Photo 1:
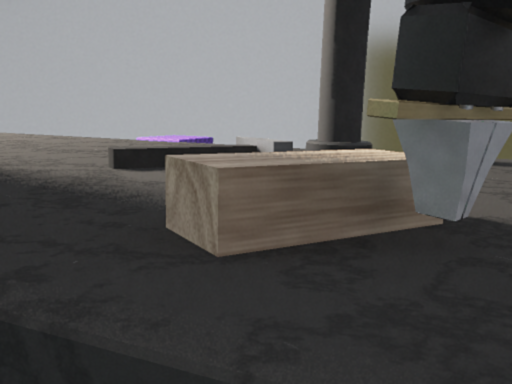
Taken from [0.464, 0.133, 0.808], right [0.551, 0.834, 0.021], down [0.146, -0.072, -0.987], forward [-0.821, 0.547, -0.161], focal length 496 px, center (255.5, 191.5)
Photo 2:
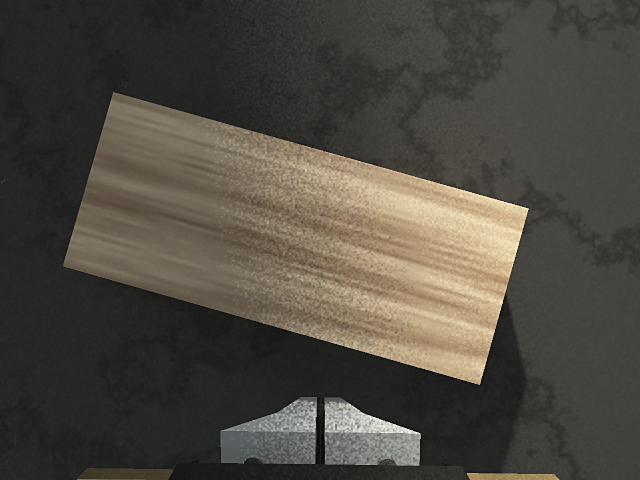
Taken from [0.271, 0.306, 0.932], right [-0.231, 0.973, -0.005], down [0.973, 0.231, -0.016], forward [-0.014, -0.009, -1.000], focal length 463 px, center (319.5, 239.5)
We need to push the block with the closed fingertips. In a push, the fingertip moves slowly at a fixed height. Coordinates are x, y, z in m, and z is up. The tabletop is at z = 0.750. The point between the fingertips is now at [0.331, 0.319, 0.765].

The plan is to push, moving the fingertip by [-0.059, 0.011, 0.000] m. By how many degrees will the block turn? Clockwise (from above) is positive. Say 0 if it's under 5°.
-29

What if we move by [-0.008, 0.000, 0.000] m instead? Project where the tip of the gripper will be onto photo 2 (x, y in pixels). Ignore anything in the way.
[325, 397]

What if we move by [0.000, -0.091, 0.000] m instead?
[75, 361]
